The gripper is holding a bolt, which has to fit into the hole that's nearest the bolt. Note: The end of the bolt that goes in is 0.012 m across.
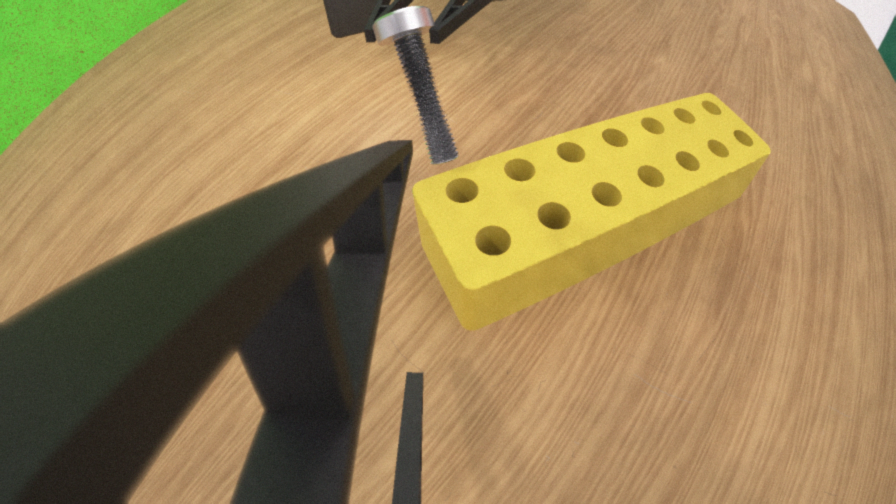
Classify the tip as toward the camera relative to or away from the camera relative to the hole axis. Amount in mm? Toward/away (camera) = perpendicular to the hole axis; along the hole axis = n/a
Away, 6.6 mm
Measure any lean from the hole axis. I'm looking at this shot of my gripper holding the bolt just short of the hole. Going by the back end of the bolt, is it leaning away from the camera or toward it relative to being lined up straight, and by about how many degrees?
Away from the camera, 36°
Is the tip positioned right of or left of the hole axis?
Left
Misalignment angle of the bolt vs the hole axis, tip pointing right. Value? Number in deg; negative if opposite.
+14
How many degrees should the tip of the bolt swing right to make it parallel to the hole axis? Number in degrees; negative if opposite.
-14
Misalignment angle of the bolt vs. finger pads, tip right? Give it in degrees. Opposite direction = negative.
+21
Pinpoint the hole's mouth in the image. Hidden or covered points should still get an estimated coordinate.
(462, 190)
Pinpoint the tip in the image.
(445, 160)
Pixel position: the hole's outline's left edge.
(445, 190)
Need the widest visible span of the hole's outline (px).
33 px
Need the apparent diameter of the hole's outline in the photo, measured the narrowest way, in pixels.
25 px
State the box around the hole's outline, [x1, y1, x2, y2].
[445, 177, 478, 202]
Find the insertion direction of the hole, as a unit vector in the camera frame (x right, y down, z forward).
[0.04, 0.53, 0.85]
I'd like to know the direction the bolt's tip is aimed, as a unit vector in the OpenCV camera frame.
[0.28, 0.89, 0.35]
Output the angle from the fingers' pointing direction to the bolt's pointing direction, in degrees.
63°
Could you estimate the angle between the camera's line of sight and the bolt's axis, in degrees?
82°
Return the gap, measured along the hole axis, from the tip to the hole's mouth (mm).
10.6 mm
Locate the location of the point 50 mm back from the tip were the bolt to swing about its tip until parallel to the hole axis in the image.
(437, 48)
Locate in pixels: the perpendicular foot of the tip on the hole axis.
(461, 172)
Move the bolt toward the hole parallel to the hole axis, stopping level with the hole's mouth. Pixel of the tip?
(446, 178)
